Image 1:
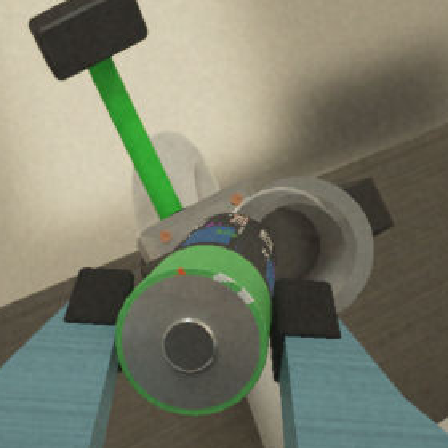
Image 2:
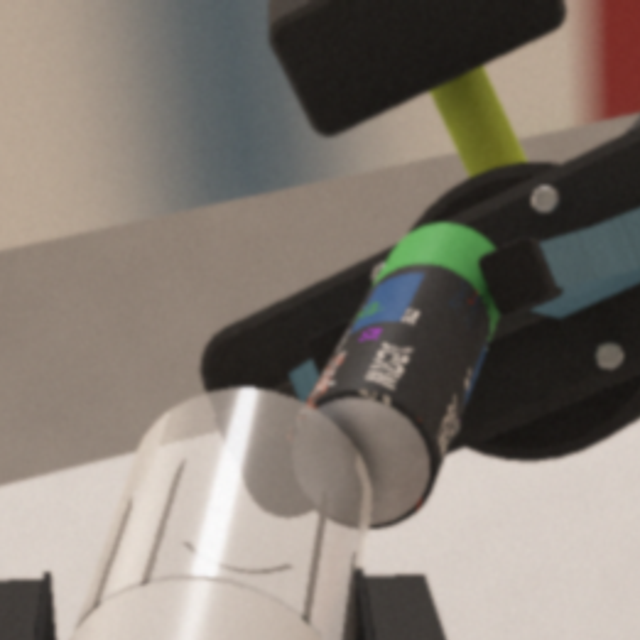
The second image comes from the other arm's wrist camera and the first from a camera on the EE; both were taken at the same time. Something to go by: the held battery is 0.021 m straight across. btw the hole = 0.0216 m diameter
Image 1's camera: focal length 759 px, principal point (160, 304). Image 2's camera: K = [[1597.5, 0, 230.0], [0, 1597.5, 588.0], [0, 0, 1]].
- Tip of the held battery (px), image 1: (229, 259)
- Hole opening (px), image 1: (298, 251)
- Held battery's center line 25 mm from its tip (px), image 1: (219, 280)
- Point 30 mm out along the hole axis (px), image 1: (317, 256)
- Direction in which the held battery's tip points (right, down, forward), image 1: [0.16, -0.22, 0.96]
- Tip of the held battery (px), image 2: (359, 462)
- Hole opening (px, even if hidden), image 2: (250, 496)
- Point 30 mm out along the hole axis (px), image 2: (274, 392)
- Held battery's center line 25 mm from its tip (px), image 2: (395, 388)
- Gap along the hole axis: 1.6 mm
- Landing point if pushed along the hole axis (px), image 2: (359, 469)
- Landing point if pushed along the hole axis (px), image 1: (229, 259)
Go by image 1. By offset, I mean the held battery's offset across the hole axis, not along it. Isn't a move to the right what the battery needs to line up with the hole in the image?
Yes
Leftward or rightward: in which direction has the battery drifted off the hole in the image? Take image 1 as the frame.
Leftward
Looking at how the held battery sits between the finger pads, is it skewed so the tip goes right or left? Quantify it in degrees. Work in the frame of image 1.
6° right
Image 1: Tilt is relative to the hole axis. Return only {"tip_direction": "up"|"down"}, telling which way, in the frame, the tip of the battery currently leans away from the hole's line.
{"tip_direction": "up"}
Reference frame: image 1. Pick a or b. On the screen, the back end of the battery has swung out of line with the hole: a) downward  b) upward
a
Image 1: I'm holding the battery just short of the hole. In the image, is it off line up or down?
down
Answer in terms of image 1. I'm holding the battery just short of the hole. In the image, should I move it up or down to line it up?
up
